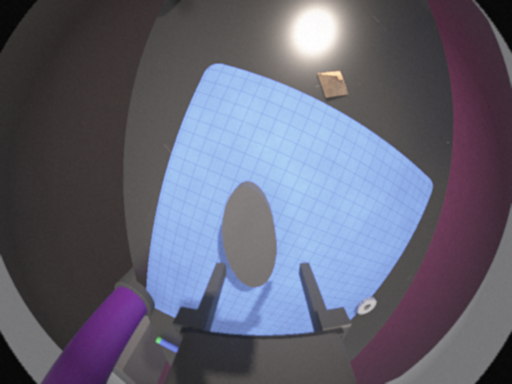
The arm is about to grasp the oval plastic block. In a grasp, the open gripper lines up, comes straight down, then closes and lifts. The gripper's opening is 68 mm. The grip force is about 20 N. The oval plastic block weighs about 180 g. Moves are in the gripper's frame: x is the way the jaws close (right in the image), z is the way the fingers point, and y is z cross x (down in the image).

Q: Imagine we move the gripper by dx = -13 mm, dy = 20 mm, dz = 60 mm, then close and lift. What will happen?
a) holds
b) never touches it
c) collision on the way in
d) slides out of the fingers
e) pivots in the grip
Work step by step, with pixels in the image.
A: Open fingertips: (226, 252) and (279, 253)
Their height above the table: 8 mm
Way in: clear.
The fingers overlap it by 28 mm from their tips.
Width at the pads: 52 mm
Once gripped, the pads press on it about 10° from head-on.
Weight: about 180 g
Center of mass: (250, 236), 29 mm horizontally from the middle of where it's gripped
The pads can hold that.
Answer: a
